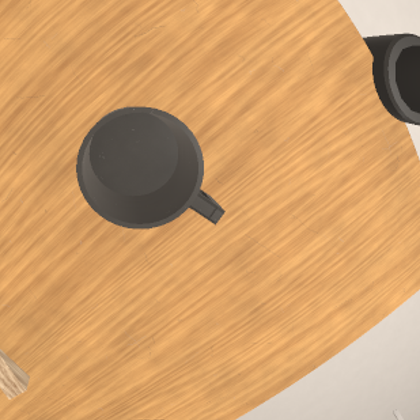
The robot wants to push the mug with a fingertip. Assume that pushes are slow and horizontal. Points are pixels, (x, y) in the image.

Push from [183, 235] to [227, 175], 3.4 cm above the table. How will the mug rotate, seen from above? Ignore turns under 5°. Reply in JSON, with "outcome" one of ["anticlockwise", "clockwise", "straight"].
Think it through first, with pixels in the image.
In the image, it goes mostly up.
The center of mass is at [143, 163].
The push's line passes right of the center of mass.
Pushing up, right of the center of mass, turns it counterclockwise.
Answer: {"outcome": "anticlockwise"}
